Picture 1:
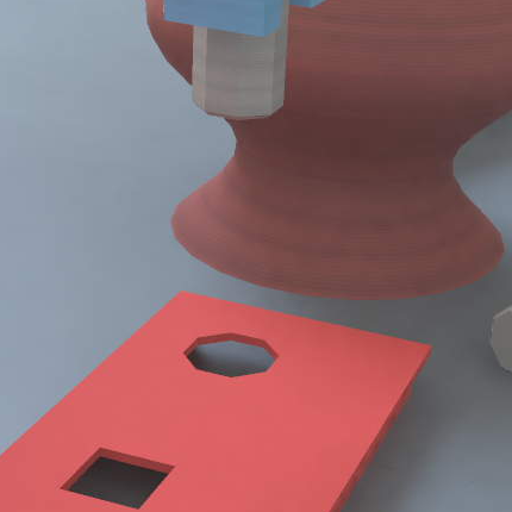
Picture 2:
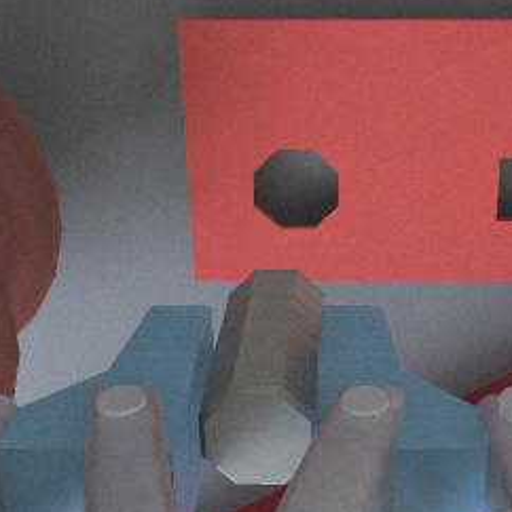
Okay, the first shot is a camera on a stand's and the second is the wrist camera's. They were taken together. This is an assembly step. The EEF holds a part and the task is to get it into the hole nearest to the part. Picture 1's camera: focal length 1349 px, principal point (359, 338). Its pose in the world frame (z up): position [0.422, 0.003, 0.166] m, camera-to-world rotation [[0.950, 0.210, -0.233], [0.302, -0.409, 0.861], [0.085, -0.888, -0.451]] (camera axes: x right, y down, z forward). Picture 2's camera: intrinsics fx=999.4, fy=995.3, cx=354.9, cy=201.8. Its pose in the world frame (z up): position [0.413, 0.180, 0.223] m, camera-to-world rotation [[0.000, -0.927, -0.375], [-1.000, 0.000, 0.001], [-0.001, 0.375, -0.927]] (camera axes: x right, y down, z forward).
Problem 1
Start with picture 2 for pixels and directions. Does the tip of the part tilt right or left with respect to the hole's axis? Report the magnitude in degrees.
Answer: 0°
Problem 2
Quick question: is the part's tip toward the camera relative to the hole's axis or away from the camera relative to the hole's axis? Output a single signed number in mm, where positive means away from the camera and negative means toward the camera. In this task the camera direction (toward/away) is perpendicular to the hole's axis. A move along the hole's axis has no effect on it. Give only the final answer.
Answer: +0.9
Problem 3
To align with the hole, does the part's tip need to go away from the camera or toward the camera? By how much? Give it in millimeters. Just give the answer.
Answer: toward, 0.9 mm
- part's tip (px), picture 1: (237, 107)
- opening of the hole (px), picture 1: (231, 354)
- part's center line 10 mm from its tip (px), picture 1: (240, 43)
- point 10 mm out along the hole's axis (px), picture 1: (233, 301)
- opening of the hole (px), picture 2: (295, 189)
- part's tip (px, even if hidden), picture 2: (278, 309)
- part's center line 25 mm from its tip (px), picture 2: (262, 414)
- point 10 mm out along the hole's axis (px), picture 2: (292, 211)
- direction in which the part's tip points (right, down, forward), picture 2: [0.00, -0.38, 0.92]
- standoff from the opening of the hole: 43.0 mm
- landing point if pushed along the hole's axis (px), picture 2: (296, 194)
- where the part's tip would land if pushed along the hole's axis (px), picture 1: (226, 353)
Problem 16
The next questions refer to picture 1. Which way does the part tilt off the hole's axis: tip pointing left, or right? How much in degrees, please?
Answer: 0°
